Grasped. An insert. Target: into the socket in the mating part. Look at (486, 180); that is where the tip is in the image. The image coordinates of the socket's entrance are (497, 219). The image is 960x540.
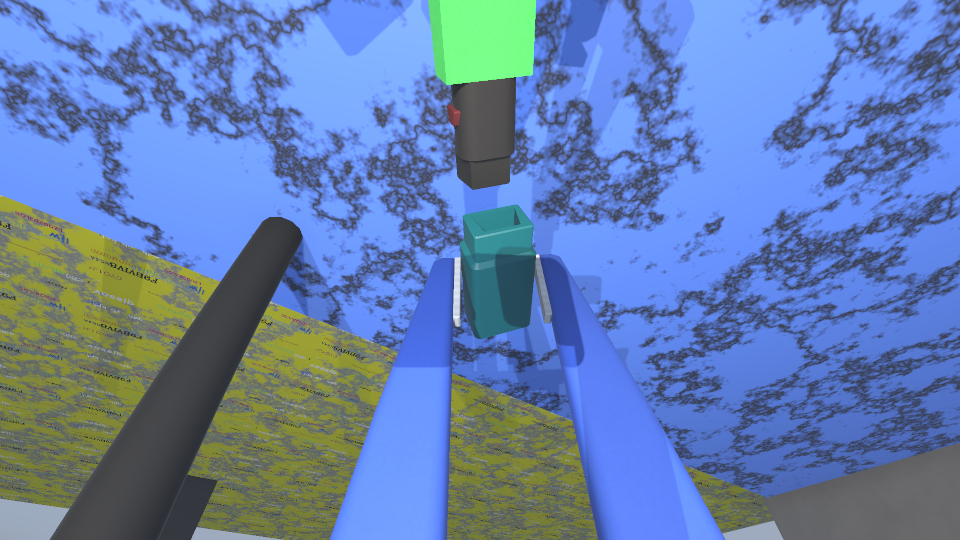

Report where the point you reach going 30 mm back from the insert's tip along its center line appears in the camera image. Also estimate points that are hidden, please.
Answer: (482, 54)
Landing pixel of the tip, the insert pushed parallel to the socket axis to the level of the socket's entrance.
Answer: (486, 218)
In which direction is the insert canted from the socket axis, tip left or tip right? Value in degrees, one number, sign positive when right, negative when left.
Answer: 1
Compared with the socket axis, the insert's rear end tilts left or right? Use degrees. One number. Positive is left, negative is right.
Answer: 1
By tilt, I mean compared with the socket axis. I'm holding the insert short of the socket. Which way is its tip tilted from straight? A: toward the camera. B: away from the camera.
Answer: A
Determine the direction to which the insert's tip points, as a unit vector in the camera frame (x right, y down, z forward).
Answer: [0.04, 0.78, 0.62]
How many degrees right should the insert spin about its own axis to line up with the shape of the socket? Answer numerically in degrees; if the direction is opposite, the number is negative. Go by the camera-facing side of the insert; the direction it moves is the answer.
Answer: 0
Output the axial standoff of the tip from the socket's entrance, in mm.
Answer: 12 mm
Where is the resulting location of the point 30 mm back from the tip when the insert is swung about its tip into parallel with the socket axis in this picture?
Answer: (483, 56)
